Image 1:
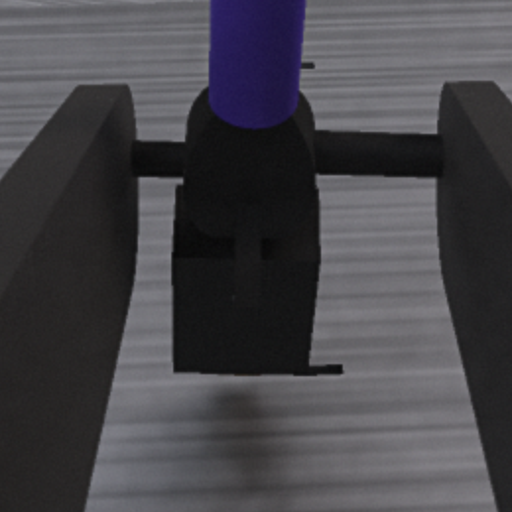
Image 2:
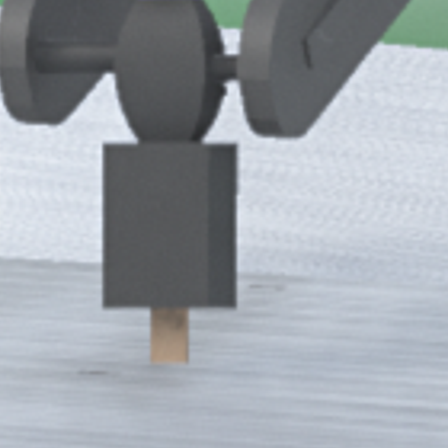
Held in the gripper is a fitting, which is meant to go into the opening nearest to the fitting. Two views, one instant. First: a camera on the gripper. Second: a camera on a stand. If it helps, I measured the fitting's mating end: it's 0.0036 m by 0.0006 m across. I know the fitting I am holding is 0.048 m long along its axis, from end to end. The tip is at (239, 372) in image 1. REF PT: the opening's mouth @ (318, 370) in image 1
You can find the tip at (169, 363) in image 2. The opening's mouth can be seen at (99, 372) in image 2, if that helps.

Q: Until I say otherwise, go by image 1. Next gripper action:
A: Tilt the fitting's top 3° left and 10° farther from the camera, pivoting on its tip. Shift the fitting 6.5 mm right and 1.1 mm farther from the camera. Then guide it straight in.
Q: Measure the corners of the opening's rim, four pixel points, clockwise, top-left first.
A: (293, 366), (342, 364), (343, 374), (293, 376)
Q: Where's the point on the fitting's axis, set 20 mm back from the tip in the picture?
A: (247, 221)
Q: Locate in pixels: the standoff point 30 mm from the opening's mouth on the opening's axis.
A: (320, 79)
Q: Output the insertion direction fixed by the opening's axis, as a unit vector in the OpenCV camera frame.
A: [-0.01, 0.78, 0.63]
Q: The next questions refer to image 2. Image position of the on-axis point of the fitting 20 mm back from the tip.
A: (170, 141)
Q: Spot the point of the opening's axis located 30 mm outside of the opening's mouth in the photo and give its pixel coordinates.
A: (94, 45)
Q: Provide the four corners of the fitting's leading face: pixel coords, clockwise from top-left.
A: (149, 362), (152, 362), (189, 363), (186, 363)
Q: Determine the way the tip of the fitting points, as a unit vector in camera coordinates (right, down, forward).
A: [0.00, 1.00, 0.07]
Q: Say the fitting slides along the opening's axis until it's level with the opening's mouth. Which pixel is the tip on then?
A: (169, 375)
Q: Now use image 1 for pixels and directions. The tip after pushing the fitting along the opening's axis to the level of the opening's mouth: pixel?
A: (240, 382)
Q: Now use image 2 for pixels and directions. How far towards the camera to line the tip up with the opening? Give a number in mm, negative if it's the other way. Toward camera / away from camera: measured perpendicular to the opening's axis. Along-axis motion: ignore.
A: -1.6
